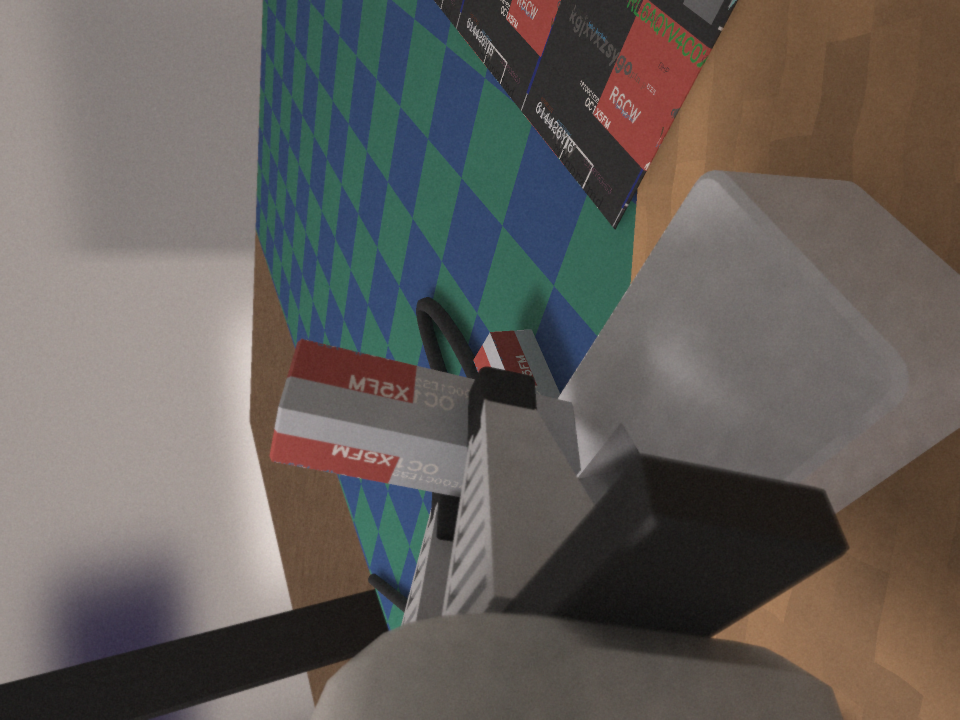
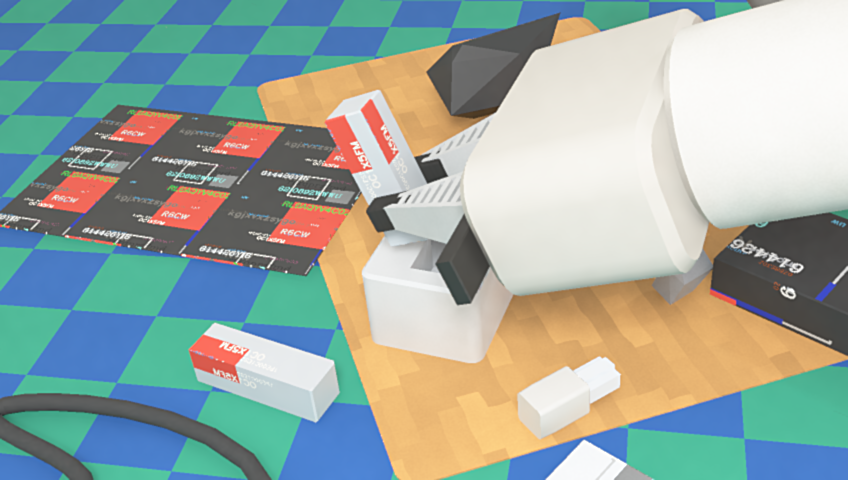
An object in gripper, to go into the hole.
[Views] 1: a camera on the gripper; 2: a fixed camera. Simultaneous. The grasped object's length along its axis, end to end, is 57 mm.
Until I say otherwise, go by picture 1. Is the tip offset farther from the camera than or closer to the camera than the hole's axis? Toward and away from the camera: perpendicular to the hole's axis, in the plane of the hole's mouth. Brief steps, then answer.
Picture 1: tip at (560, 458), hole at (622, 497)
Picture 2: tip at (417, 231), hole at (446, 255)
Let g be the gap along the axis, d the offset away from picture 1's camera, and s the offset downward in picture 1
s ≈ -10.1 mm
In picture 1 it looks 10.1 mm out along the axis: 0.79 g + 0.61 d + 0.03 s = 10.1
In picture 2 it looks 10.0 mm out along the axis: 0.79 g - 0.42 d - 0.45 s = 10.0
Solving: g = 9.5 mm, d = 4.8 mm
Answer: farther
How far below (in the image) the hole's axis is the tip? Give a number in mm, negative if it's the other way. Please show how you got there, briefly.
Tip at (560, 458), hole at (622, 497)
Gap along the axis ≈ 9.4 mm
Pushed straight in, it lands at (597, 451)
Its miss has a component of 49.6 px up in the image
Scale that way ≈ 4.89 px/mm
Offset = 49.6 / 4.89 = 10.1 mm
Answer: -10.1
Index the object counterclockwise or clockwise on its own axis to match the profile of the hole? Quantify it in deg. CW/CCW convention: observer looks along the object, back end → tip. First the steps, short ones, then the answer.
Across its tip, its midline runs from (558, 428) to (564, 490)
Matched to the hole, that would run from (558, 428) to (564, 490)
So it's rolled about 0°
Answer: 0°
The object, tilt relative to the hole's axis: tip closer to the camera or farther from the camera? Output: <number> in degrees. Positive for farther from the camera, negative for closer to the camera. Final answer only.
-8
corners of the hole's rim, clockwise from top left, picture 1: (621, 422), (679, 519), (623, 570), (576, 478)
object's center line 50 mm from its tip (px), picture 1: (319, 406)
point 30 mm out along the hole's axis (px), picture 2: (441, 191)
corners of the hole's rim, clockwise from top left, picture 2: (430, 234), (482, 243), (464, 277), (409, 268)
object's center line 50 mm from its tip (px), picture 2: (359, 120)
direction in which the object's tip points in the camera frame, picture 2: [0.42, 0.81, 0.41]
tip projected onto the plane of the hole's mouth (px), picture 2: (419, 251)
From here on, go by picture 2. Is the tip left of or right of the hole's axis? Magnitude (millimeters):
left, 10.3 mm
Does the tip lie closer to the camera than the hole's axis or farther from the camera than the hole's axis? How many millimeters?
farther, 4.4 mm
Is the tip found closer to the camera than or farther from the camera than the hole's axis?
farther
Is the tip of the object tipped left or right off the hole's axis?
right
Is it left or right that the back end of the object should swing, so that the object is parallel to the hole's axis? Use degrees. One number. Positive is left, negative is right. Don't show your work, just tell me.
-20
